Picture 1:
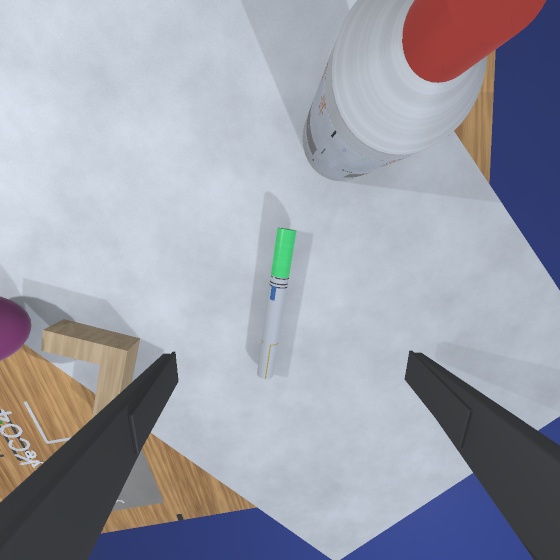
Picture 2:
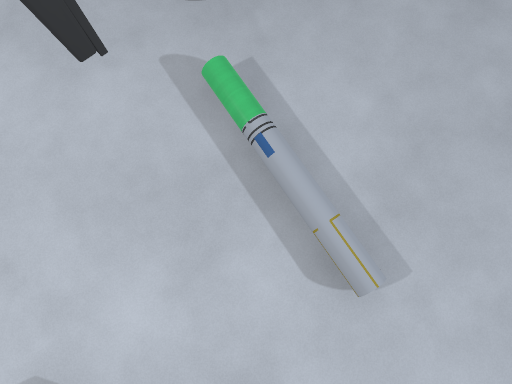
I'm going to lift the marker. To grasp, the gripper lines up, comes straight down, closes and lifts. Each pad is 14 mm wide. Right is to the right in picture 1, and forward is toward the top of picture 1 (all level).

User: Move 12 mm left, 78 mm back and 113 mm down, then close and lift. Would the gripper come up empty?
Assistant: Yes.
